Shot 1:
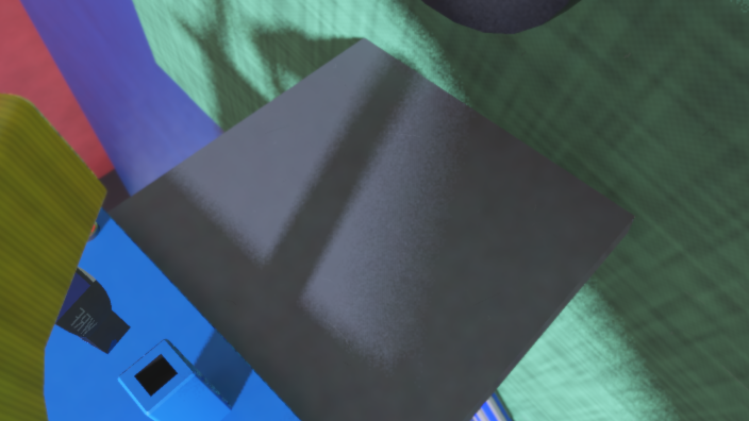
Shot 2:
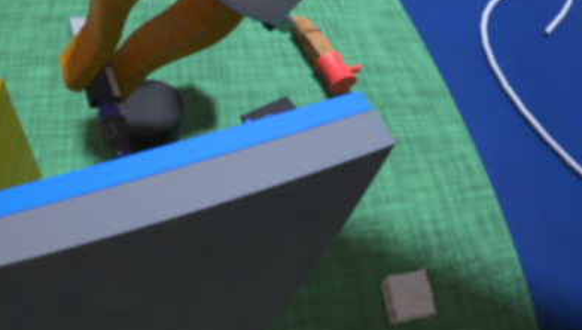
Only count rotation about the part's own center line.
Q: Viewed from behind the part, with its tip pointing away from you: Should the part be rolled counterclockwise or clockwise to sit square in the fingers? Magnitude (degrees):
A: counterclockwise, 26°

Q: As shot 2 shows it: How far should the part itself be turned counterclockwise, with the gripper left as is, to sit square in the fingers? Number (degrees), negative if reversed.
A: -26

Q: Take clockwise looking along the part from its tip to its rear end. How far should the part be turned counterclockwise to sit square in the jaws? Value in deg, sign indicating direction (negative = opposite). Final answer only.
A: -26

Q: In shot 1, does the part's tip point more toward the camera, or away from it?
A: away
